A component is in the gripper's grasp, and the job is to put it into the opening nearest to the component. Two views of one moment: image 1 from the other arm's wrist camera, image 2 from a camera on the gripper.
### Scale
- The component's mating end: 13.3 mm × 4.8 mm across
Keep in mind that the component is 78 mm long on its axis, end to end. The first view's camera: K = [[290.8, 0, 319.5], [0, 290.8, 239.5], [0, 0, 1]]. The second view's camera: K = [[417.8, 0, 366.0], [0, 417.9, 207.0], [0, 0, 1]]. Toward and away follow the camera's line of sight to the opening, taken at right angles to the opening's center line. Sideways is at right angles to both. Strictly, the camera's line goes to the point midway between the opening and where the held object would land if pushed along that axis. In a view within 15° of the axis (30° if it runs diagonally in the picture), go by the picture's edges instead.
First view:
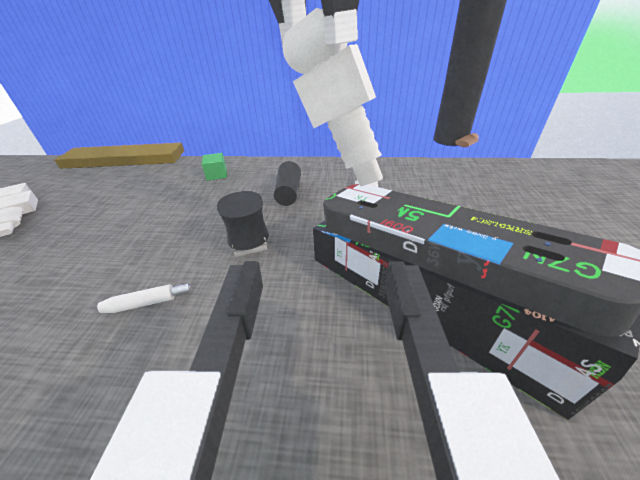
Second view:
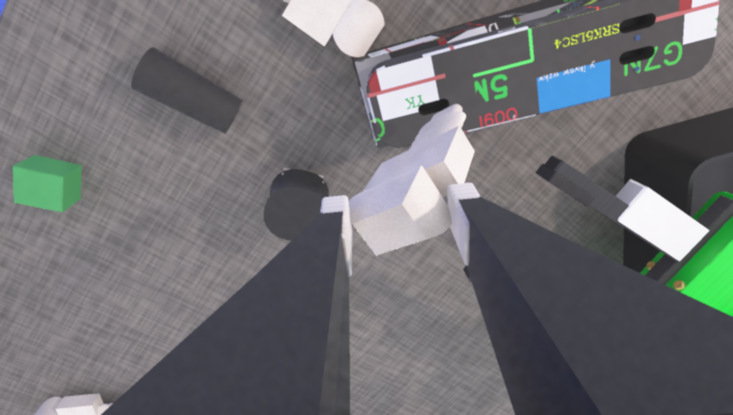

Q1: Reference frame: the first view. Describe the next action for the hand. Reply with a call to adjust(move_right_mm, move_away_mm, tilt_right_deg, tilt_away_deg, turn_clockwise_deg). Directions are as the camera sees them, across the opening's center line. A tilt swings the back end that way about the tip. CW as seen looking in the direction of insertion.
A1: adjust(-2.8, 2.8, 19, -9, 20)
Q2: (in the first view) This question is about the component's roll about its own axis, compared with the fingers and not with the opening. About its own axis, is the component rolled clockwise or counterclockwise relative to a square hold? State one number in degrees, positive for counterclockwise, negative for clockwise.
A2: 31
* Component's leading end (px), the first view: (371, 182)
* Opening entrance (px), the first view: (366, 203)
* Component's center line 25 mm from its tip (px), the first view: (353, 136)
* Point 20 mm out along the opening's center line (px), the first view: (365, 169)
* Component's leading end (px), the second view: (447, 114)
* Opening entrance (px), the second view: (433, 107)
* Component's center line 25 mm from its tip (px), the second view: (433, 141)
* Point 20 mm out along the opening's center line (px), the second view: (439, 119)
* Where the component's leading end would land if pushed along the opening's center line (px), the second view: (442, 105)
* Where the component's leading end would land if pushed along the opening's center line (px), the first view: (372, 205)
